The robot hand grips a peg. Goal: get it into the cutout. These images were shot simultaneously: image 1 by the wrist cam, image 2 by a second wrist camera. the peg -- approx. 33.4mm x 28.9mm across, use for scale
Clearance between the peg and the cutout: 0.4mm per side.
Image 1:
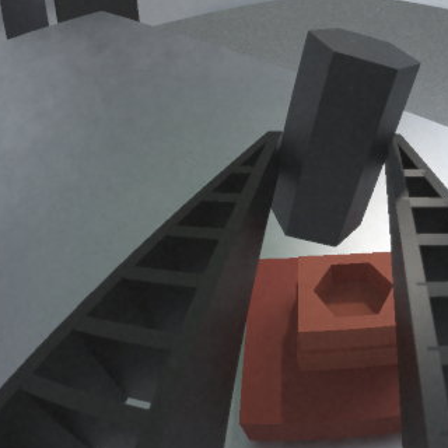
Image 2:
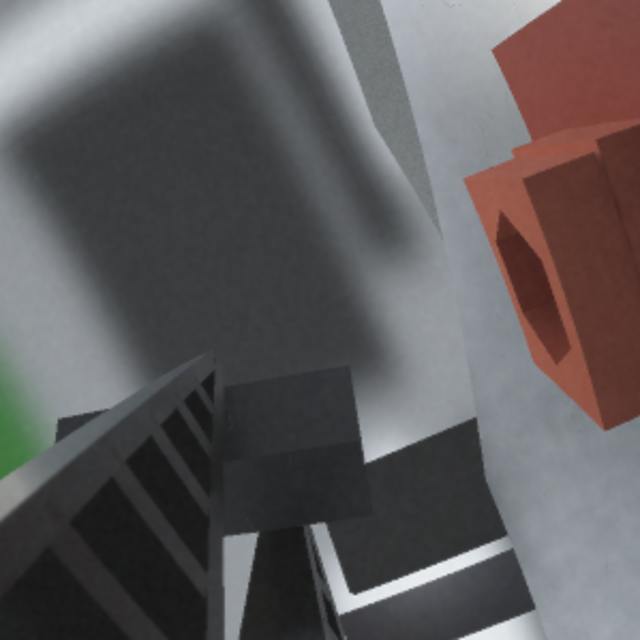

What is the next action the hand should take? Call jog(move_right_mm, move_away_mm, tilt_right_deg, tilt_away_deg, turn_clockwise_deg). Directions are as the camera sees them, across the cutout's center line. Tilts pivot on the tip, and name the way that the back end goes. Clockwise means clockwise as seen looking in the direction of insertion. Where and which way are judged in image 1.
jog(14.2, 2.9, -15, -1, -6)
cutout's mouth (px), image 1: [353, 288]
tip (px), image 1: [314, 214]
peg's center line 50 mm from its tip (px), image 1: [354, 81]
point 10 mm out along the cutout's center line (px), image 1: [353, 272]
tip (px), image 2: [361, 440]
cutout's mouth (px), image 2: [530, 290]
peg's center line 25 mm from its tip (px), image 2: [241, 459]
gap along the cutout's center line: 0.043 m
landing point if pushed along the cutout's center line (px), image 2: [556, 357]
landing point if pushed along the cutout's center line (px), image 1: [320, 294]
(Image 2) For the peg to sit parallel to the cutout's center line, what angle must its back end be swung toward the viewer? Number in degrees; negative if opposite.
-5.5
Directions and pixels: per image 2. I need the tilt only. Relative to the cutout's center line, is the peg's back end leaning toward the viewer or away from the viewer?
toward
